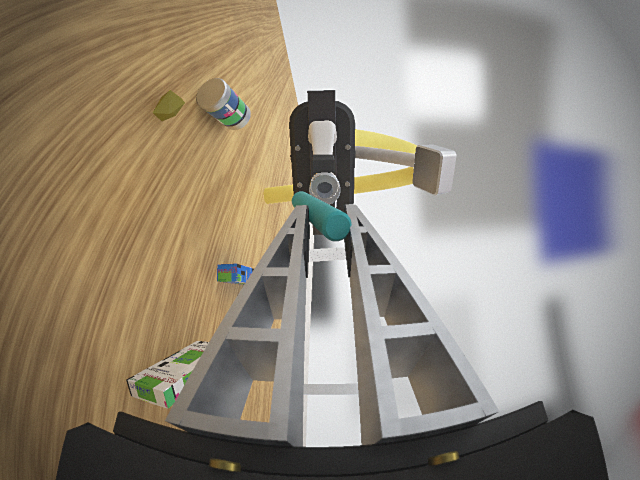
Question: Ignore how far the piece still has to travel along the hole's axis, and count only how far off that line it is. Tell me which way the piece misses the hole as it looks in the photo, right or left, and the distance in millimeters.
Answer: Left, 12.9 millimeters

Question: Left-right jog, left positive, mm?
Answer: -12.9 mm

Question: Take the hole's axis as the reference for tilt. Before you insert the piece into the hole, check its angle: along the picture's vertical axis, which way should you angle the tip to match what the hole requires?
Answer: Up

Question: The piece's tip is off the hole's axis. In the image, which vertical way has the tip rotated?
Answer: Down

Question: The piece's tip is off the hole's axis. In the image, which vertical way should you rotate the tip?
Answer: Up

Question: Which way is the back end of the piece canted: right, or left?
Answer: It's canted right.

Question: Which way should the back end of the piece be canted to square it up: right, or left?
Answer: It should be canted left.

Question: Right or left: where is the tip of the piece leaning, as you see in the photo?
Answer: left
